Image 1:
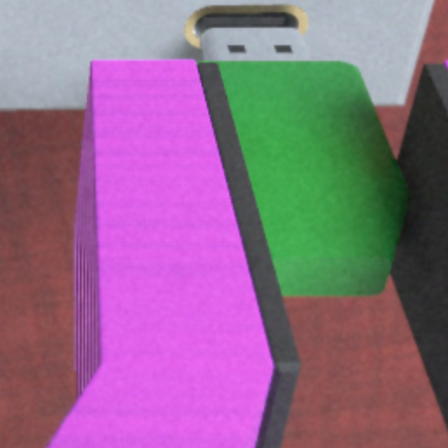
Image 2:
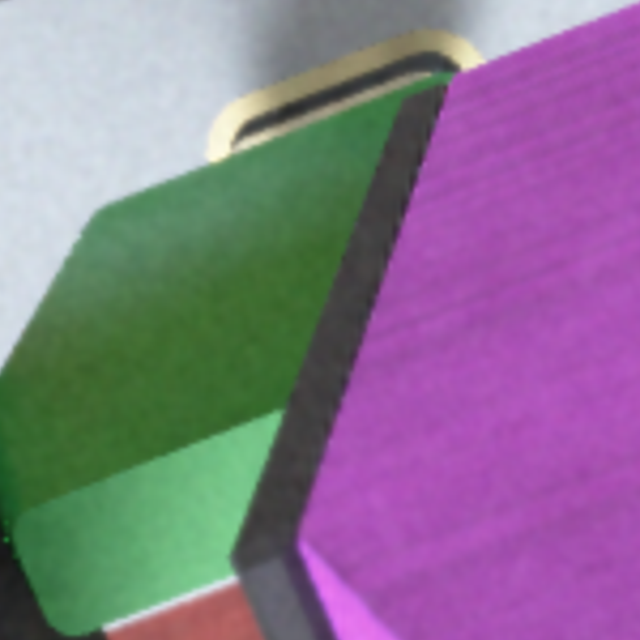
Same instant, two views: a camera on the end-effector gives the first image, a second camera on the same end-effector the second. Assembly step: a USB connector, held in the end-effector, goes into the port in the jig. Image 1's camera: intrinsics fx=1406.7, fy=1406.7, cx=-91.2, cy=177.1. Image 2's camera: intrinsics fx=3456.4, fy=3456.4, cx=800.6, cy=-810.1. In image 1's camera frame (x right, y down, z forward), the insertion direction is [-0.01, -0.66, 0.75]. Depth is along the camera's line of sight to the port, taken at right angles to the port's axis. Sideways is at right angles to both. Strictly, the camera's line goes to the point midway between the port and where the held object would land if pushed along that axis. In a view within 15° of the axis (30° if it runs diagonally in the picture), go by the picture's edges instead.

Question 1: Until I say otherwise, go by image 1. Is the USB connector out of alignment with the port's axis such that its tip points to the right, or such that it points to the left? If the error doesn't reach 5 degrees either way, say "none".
none
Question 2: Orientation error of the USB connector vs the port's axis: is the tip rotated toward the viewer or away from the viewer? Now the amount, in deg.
Away, 2 degrees
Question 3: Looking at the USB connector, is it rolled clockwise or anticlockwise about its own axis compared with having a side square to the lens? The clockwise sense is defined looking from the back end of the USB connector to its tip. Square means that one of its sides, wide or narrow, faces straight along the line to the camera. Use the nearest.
Clockwise
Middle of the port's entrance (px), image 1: [246, 26]
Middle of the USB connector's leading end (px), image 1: [250, 38]
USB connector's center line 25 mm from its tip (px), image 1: [315, 246]
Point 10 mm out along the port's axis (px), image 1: [271, 102]
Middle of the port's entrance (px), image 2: [350, 122]
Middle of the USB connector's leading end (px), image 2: [341, 138]
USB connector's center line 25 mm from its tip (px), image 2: [203, 471]
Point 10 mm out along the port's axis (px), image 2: [294, 227]
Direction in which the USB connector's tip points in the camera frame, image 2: [0.01, -0.07, 1.00]
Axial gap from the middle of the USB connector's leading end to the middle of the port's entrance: 1.7 mm
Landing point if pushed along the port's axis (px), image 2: [350, 122]
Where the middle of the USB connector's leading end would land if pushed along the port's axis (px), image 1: [246, 26]
